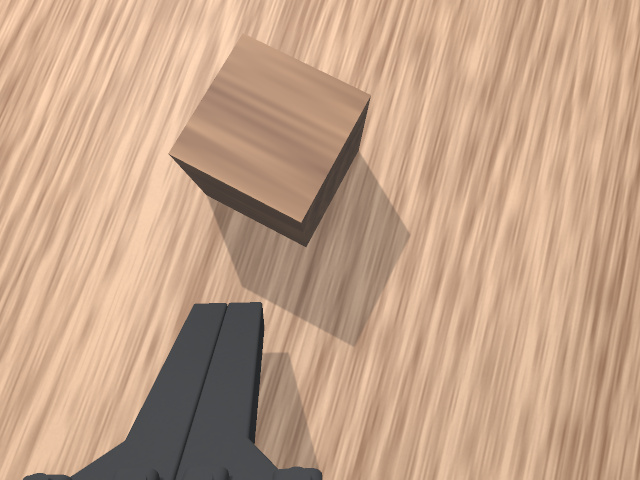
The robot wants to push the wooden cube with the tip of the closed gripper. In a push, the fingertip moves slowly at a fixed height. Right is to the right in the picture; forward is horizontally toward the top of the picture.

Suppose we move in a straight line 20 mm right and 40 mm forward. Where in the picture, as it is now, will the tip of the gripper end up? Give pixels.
(304, 172)

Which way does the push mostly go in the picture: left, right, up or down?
up

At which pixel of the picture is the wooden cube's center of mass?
(277, 151)

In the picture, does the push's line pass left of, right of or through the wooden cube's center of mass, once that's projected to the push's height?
Right of it

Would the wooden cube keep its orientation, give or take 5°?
No
